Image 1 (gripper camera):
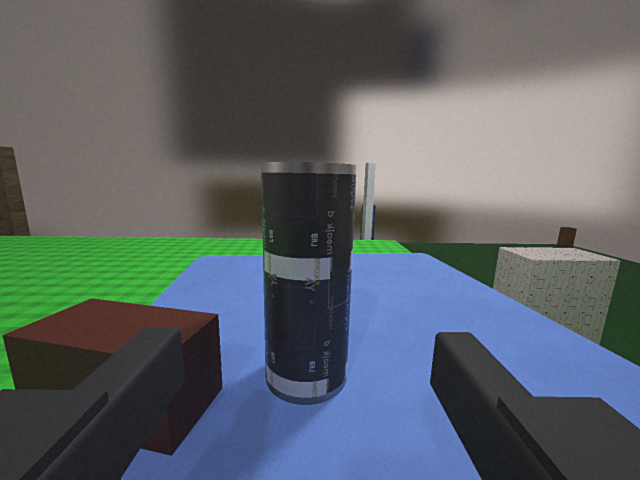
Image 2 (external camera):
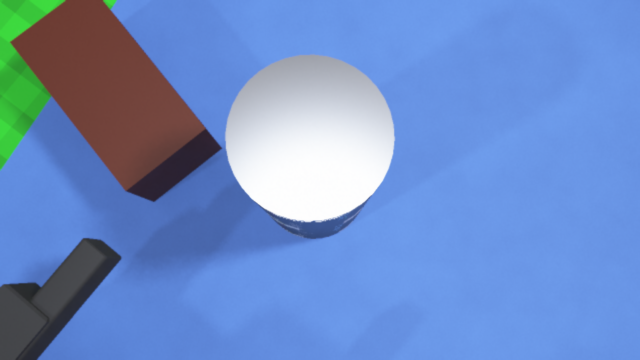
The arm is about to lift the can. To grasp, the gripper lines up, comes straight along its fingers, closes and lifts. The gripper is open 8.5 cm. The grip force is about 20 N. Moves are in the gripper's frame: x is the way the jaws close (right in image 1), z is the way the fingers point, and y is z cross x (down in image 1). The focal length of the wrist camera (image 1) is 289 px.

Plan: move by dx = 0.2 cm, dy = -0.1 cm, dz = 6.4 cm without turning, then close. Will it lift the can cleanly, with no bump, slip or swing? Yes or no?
No
